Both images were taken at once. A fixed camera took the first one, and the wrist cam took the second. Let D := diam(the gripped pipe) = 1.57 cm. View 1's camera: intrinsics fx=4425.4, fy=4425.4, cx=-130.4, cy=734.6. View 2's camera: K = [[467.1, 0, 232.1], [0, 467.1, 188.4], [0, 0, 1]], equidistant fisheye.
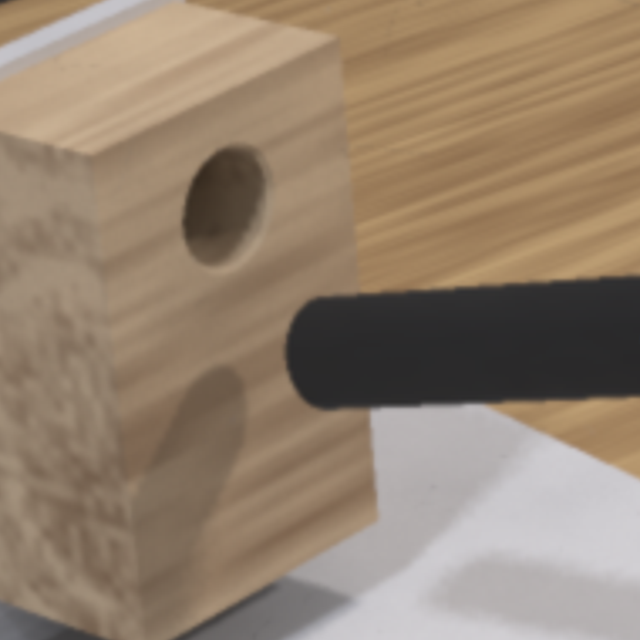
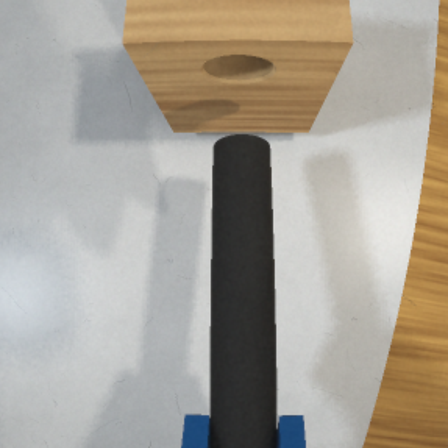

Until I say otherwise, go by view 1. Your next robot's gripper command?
Tilt the gripped pipe's tail end 13° toward the bottom of the picture and 7° to the far side, pivoting on its tip. Shift the gripped pipe 15.6 mm toward the top of the picture and 10.1 mm to the near side. Then slide it straight in.
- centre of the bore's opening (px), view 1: [228, 208]
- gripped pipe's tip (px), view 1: [325, 353]
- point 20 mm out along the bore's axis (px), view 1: [337, 236]
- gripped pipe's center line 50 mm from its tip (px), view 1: [600, 338]
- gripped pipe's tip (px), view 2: [241, 148]
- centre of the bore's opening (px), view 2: [238, 70]
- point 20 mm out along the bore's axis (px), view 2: [238, 149]
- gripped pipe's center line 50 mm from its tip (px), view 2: [243, 335]
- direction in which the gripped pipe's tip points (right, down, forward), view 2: [0.00, -0.92, 0.39]
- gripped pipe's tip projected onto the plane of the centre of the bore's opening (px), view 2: [241, 95]
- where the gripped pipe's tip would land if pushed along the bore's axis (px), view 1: [244, 330]
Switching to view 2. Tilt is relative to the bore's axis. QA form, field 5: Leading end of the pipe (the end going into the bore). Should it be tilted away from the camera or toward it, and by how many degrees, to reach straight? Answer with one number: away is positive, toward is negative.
-15°
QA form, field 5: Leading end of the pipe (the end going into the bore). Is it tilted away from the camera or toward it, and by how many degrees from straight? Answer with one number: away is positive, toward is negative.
15°
